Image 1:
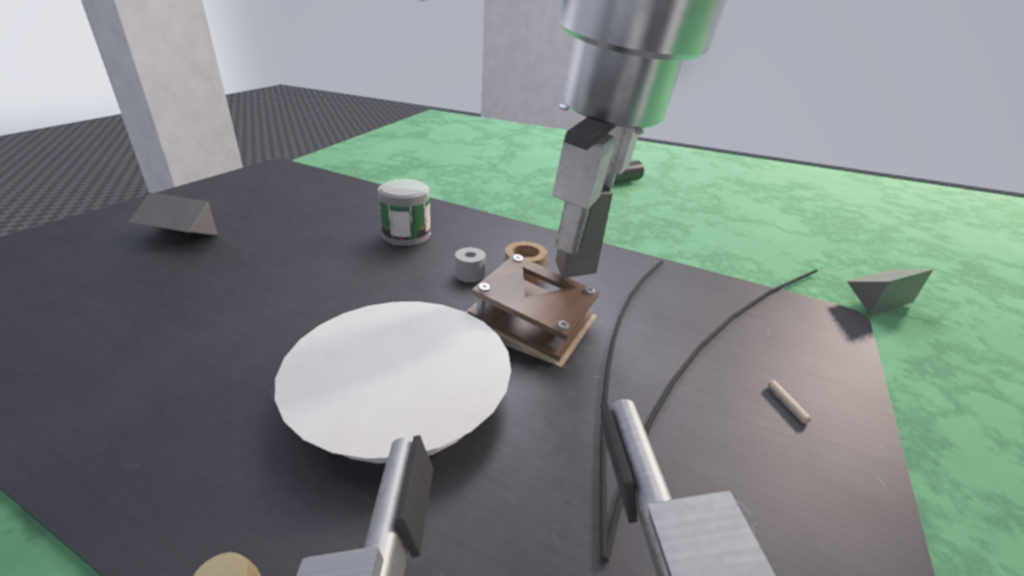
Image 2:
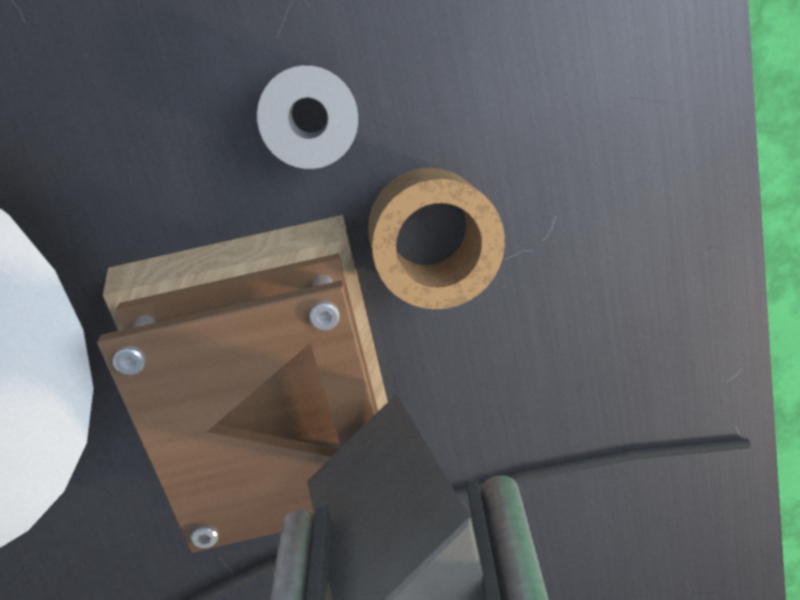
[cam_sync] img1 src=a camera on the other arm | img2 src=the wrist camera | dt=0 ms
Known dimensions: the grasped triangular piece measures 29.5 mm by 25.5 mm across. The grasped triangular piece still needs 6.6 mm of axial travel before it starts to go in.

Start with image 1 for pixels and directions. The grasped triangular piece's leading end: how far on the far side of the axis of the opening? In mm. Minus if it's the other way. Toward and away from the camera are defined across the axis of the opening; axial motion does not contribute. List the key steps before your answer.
Image 1: tip at [571, 271], opening at [538, 283]
Image 2: tip at [375, 457], opening at [287, 413]
Let g be the gap along the axis, d the offset away from image 1's camera, and s the offset to the right in image 1
s ≈ 17.9 mm
In image 1 it looks 12.7 mm out along the axis: 0.83 g + 0.55 d - 0.02 s = 12.7
In image 2 it looks 21.2 mm across the axis (right is positive): 0.84 d + 0.54 s = 21.2
Solving: g = 6.6 mm, d = 13.7 mm
Answer: 13.7

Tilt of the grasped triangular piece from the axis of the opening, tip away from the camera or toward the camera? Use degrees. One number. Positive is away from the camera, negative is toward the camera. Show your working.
Tip at [571, 271]
10 mm back along its center line: [573, 257]
If it were straight, that would be at [574, 258]
The difference has a component of 1.4 px away from the camera
At about 0.77 px/mm, that's 1.4 / 0.77 = 1.8 mm
Its tail end leans asin(1.8 / 10) = 10° that way, so its tip points toward the camera
Answer: -10

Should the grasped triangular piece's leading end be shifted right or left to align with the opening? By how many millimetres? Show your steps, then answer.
Tip at [571, 271], opening at [538, 283]
Gap along the axis ≈ 6.6 mm
Pushed straight in, it lands at [568, 279]
Its miss has a component of 27.6 px right
Scale that way ≈ 1.54 px/mm
Offset = 27.6 / 1.54 = 17.9 mm
Answer: Left, 17.9 mm
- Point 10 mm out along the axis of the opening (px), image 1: [542, 270]
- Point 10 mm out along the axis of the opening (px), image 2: [286, 438]
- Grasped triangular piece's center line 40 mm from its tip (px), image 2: [418, 558]
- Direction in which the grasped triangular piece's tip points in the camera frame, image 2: [-0.23, -0.26, 0.94]
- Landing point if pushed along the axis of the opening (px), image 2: [373, 440]

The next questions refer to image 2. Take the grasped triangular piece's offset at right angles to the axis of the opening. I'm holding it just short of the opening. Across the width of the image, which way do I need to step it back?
To the left.

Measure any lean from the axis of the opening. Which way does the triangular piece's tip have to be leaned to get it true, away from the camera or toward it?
Toward

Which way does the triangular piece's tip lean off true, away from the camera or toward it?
Away

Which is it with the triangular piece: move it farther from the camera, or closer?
Move it closer to the camera, 9.9 mm.
